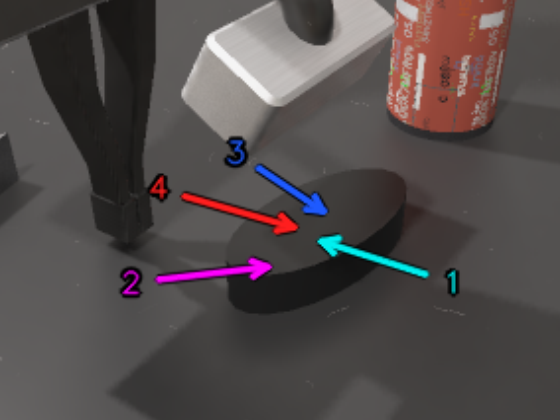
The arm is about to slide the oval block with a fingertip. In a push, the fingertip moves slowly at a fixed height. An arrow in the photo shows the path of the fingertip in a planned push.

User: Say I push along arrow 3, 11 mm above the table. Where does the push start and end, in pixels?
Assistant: From (258, 168) to (323, 211)

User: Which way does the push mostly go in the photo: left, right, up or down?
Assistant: right

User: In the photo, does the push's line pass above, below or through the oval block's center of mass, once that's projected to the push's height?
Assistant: Above it

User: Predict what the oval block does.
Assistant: It slides, and turns clockwise by about 15° (seen from above).
